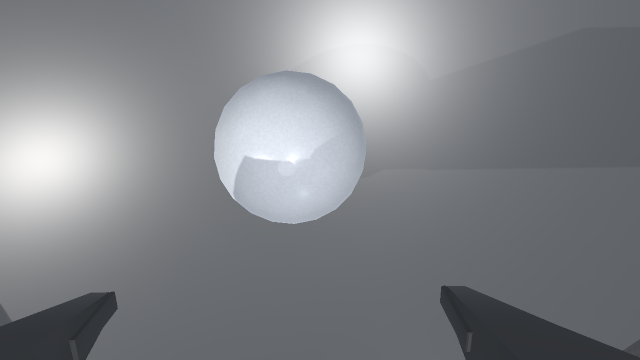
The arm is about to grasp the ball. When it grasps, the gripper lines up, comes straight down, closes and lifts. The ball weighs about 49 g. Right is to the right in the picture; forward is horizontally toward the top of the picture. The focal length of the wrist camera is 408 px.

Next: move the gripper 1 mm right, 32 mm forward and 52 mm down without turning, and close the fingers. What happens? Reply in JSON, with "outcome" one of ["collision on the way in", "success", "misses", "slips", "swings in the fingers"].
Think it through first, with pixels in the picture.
Open fingertips: (170, 143) and (408, 140)
Their height above the table: 22 mm
Way in: clear.
The fingers overlap it by 32 mm from their tips.
Width at the pads: 53 mm
Once gripped, the pads press on it head-on.
Weight: about 49 g
Center of mass: (291, 148), 2 mm horizontally from the middle of where it's gripped
The pads can hold that.
Answer: {"outcome": "success"}

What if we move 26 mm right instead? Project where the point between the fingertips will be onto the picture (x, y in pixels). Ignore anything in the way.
(376, 295)

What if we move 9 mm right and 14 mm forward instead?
(311, 251)

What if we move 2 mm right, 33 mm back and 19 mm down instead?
(293, 347)

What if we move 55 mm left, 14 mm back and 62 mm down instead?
(163, 244)

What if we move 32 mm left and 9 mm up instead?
(148, 318)
